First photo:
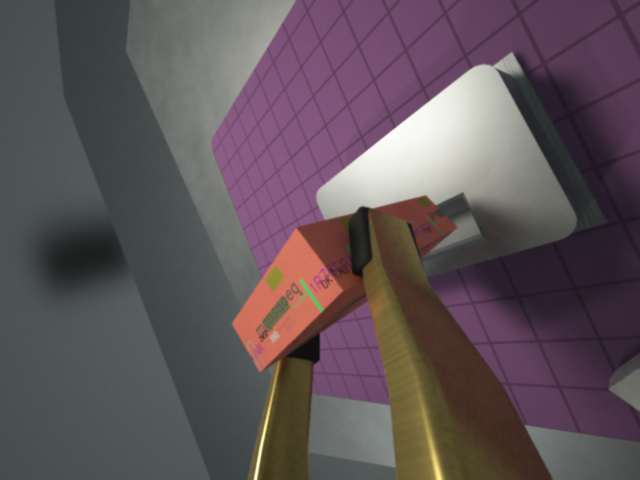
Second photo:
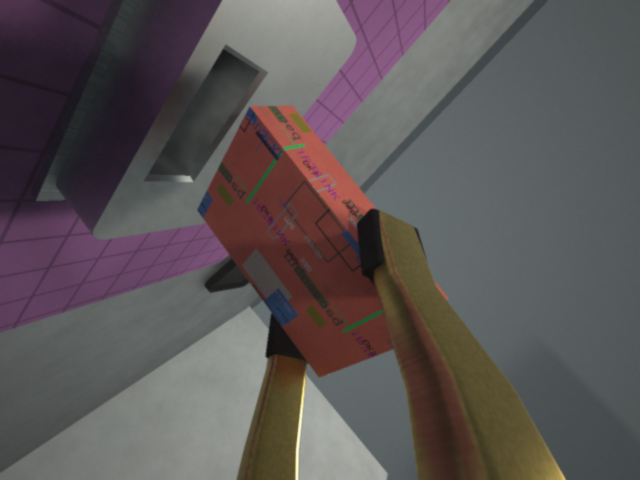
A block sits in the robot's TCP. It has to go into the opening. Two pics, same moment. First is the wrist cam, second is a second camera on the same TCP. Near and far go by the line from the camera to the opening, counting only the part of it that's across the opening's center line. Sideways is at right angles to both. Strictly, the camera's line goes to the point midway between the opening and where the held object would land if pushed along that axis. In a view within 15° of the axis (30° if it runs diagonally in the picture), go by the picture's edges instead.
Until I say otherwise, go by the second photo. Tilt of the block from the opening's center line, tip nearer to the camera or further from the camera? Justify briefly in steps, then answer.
If it were straight, the block would be seen about 62° from end-on
It's seen about 64° from end-on
Its tail end leans 64 - 62 = 2° further from the camera, so its tip points nearer to the camera
Answer: Nearer

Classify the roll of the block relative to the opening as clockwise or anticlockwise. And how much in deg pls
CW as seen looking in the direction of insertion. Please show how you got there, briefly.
Across its tip, its midline runs from (216, 203) to (272, 105)
Matched to the opening, that would run from (200, 206) to (287, 108)
So it's rolled about 18° anticlockwise
Answer: 18° anticlockwise

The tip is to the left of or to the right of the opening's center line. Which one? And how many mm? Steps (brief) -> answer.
Tip at (240, 162), opening at (206, 126)
Gap along the axis ≈ 21.2 mm
Pushed straight in, it lands at (207, 125)
Its miss has a component of 1.5 px to the right
Scale that way ≈ 2.5 px/mm
Offset = 1.5 / 2.5 = 0.6 mm
Answer: 0.6 mm right

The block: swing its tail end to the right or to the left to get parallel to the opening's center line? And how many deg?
4° right
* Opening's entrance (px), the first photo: (423, 237)
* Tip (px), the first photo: (402, 247)
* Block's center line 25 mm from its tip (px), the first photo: (377, 259)
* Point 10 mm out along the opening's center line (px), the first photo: (414, 241)
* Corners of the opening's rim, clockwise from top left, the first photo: (378, 236), (461, 197), (481, 238), (393, 268)
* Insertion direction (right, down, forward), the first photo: [0.70, -0.23, 0.67]
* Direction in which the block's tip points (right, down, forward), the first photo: [0.65, -0.19, 0.74]
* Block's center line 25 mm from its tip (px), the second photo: (278, 211)
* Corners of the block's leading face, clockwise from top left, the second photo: (249, 105), (292, 105), (234, 198), (196, 209)
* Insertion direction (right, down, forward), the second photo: [-0.67, -0.73, 0.14]
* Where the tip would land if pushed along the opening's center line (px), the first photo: (422, 237)
